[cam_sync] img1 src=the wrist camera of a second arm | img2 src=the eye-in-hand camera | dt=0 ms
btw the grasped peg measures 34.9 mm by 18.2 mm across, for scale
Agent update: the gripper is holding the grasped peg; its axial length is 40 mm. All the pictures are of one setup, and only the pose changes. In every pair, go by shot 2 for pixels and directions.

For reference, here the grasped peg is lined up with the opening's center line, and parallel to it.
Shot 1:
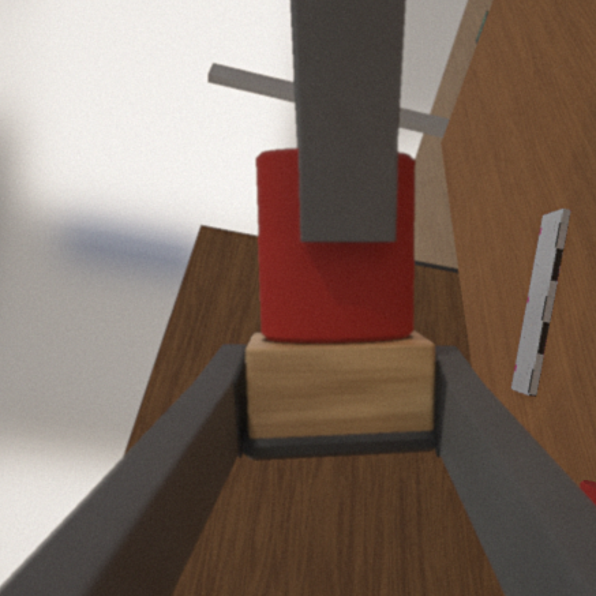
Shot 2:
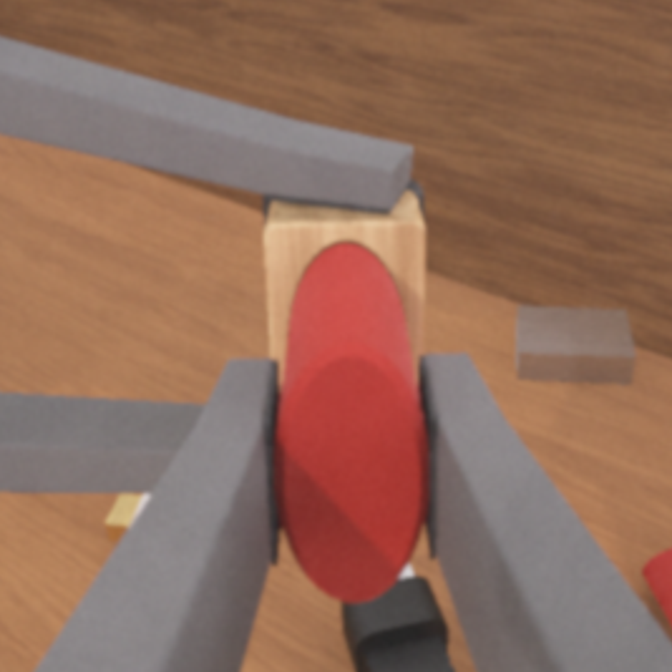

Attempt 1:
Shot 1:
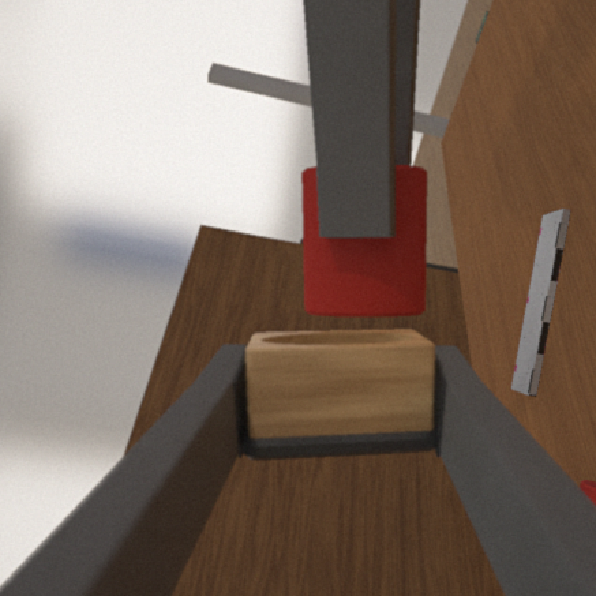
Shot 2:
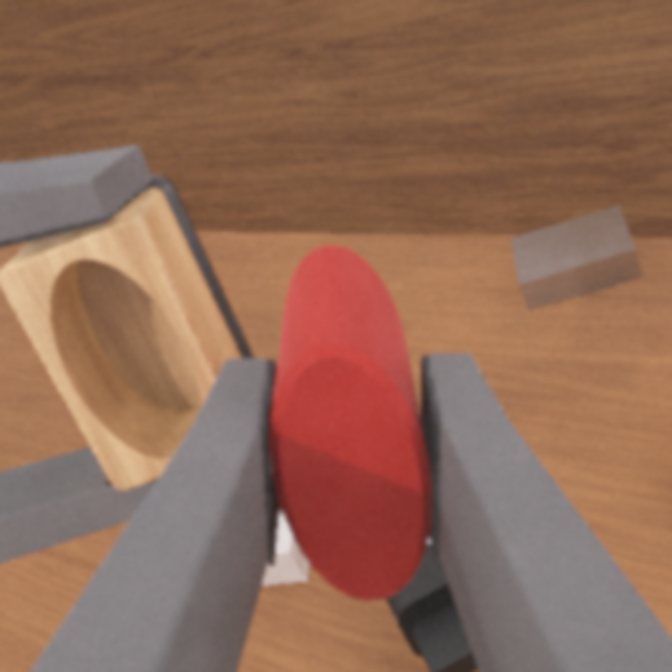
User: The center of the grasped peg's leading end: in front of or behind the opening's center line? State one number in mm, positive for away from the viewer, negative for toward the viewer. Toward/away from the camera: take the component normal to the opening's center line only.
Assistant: -10.4

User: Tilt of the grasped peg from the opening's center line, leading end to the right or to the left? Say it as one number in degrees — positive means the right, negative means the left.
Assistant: 0

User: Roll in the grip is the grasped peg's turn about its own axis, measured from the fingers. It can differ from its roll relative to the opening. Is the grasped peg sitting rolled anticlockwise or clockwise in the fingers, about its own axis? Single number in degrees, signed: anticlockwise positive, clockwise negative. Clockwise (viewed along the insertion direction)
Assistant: 9

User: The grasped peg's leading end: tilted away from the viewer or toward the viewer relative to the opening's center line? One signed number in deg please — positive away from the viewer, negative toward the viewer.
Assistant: 0

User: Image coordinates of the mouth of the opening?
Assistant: (127, 363)

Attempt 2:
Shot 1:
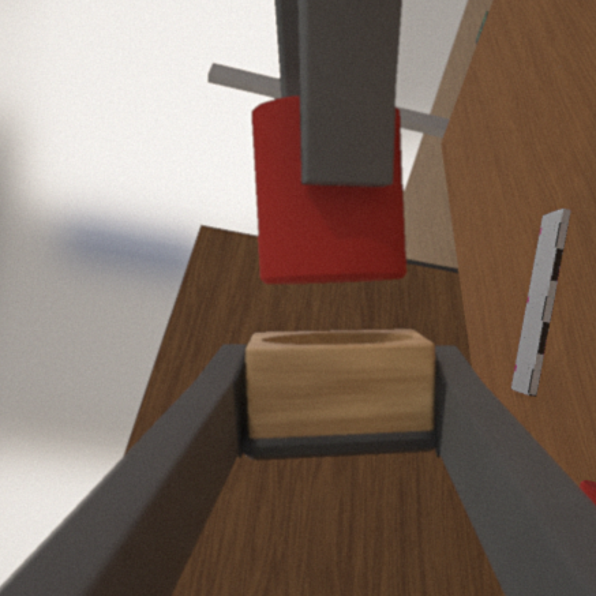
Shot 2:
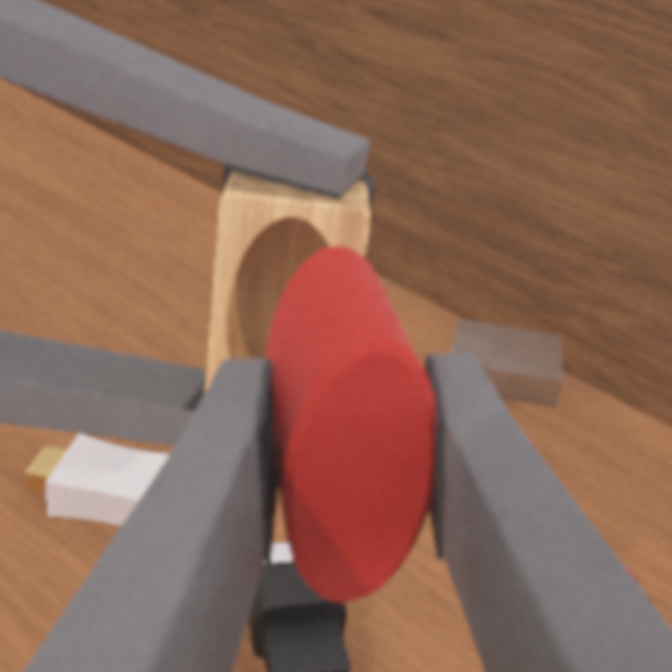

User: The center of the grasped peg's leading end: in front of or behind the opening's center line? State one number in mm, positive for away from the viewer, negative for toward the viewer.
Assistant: 0.1

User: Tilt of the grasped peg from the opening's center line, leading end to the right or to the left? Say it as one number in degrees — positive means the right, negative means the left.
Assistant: -6

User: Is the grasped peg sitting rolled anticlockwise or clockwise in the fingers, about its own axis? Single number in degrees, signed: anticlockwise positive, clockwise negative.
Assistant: -9

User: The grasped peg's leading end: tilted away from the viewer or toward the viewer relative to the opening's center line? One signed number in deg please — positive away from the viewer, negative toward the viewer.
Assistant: 1

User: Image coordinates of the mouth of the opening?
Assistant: (283, 320)

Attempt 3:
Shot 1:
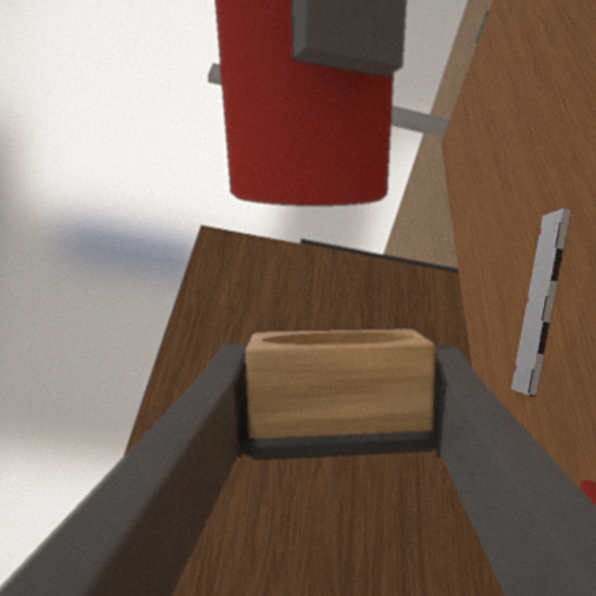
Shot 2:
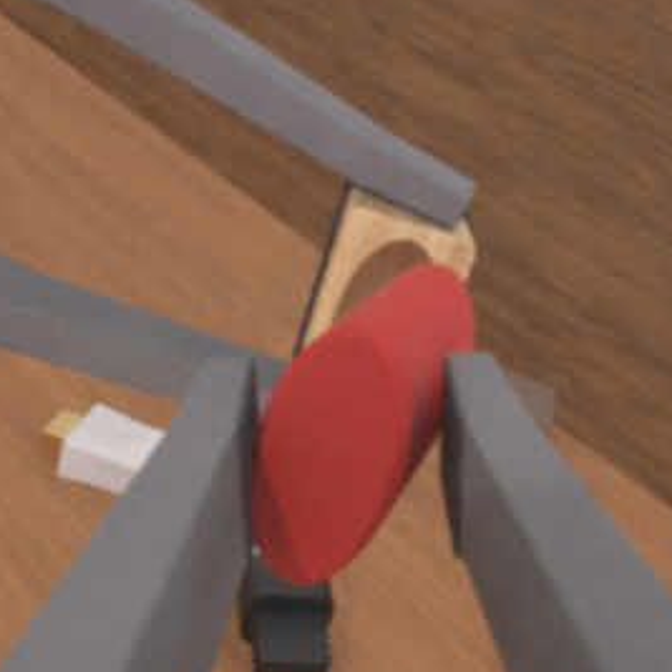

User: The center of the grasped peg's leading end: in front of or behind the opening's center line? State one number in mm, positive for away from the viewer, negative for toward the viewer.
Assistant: -4.7

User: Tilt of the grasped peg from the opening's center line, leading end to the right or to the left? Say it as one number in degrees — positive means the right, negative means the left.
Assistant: 16

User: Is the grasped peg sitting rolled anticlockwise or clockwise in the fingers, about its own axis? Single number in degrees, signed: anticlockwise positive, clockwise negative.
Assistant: -20

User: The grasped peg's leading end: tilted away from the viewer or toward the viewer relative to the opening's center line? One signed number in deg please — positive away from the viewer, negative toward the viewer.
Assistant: 7

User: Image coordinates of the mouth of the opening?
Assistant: (381, 329)

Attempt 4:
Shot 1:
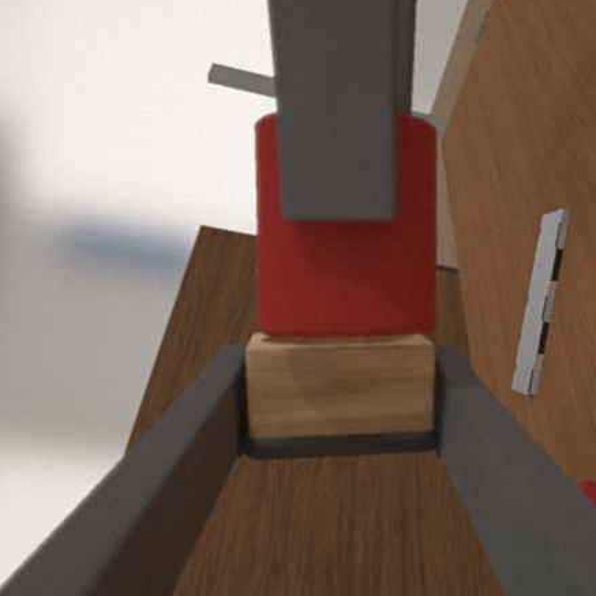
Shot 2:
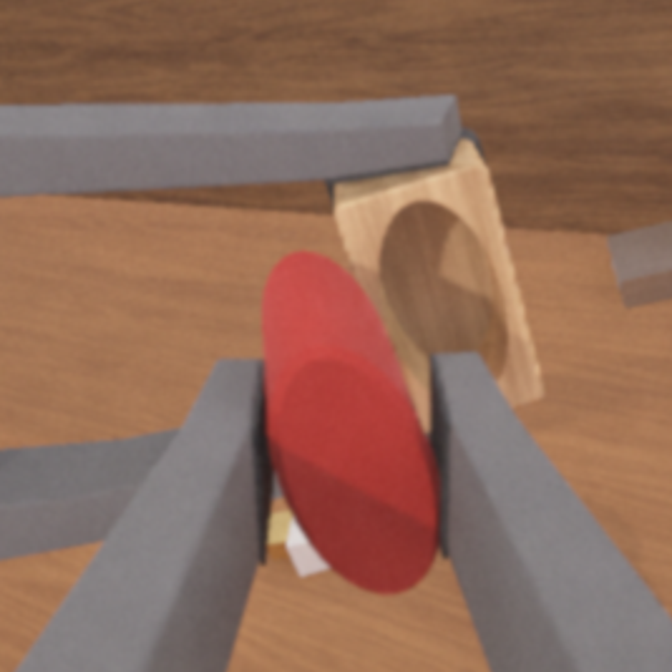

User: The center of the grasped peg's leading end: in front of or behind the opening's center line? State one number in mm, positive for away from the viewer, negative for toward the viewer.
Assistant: 3.7

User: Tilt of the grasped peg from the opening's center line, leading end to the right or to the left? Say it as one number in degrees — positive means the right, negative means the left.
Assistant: -5

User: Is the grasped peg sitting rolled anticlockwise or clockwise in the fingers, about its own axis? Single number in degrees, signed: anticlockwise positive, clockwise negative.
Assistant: 18

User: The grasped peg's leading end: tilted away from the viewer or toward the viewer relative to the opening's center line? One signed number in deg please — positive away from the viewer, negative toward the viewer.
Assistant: 0

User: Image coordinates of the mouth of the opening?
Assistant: (444, 307)
